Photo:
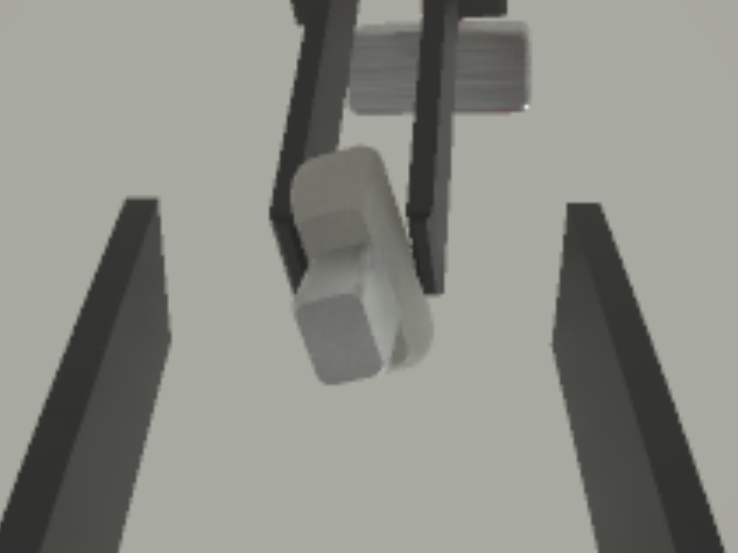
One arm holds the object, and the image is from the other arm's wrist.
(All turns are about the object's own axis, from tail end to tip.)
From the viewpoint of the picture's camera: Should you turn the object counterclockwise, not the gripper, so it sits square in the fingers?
no

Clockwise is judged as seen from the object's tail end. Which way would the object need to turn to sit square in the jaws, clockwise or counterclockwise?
counterclockwise
